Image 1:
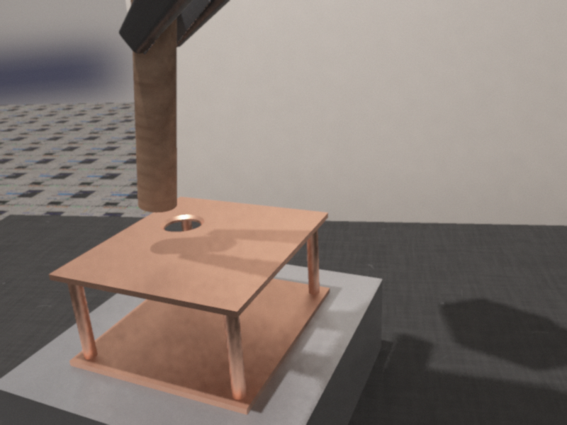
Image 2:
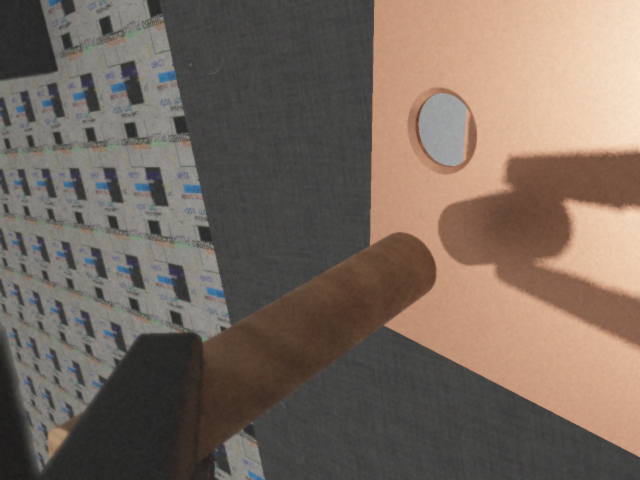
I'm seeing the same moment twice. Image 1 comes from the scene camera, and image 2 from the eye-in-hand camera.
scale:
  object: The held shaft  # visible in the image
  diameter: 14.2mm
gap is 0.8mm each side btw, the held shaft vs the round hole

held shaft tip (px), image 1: (157, 204)
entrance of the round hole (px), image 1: (182, 223)
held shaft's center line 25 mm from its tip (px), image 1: (156, 139)
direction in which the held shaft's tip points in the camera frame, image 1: [-0.08, 0.90, 0.42]
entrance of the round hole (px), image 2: (440, 131)
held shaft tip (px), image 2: (406, 264)
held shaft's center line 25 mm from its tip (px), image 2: (330, 314)
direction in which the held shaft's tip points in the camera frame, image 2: [0.63, -0.33, 0.70]
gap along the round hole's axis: 17.7 mm
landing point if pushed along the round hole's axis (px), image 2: (459, 239)
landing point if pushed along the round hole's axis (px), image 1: (164, 247)
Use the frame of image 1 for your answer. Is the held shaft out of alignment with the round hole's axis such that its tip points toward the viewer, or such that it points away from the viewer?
away
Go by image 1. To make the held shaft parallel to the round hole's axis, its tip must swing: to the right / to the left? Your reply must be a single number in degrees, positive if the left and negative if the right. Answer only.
-7
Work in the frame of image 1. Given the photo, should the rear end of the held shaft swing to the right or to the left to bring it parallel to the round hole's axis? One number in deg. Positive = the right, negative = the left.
-7
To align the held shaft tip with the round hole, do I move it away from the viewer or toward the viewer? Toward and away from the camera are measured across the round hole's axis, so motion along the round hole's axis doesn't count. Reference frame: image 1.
away
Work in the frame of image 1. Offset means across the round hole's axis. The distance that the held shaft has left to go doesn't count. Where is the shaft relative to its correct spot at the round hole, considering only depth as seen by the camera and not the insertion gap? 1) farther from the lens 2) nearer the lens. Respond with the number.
2
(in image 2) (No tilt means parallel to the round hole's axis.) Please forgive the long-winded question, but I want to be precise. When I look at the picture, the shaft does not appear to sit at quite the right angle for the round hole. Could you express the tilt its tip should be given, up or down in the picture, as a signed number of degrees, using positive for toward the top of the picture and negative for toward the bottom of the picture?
-4°
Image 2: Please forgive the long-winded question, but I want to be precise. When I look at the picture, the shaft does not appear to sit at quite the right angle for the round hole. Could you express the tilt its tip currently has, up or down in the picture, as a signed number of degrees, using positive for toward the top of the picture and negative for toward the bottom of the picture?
+4°
